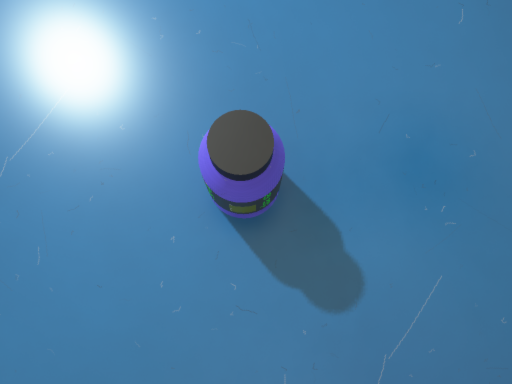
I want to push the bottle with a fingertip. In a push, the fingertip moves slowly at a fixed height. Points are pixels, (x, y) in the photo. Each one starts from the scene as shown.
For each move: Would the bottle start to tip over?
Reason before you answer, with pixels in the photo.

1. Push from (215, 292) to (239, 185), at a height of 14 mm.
Center of mass: (242, 167)
The push is 14 mm up, and the edge of the base is 20 mm past the center of mass.
Tipping takes table friction over about 1.4, and most tables have less.
Answer: No

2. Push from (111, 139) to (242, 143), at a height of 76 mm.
Center of mass: (242, 167)
The push is 76 mm up, and the edge of the base is 20 mm past the center of mass.
Tipping takes table friction over about 0.3, and most tables have more.
Answer: Yes

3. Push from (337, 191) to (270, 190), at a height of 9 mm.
Center of mass: (242, 167)
The push is 9 mm up, and the edge of the base is 20 mm past the center of mass.
Tipping takes table friction over about 2.2, and most tables have less.
Answer: No

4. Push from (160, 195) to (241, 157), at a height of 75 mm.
Center of mass: (242, 167)
The push is 75 mm up, and the edge of the base is 20 mm past the center of mass.
Tipping takes table friction over about 0.3, and most tables have more.
Answer: Yes

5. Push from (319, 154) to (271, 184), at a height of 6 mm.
Center of mass: (242, 167)
The push is 6 mm up, and the edge of the base is 20 mm past the center of mass.
Tipping takes table friction over about 3.3, and most tables have less.
Answer: No

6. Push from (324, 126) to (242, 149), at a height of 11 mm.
Center of mass: (242, 167)
The push is 11 mm up, and the edge of the base is 20 mm past the center of mass.
Tipping takes table friction over about 1.8, and most tables have less.
Answer: No
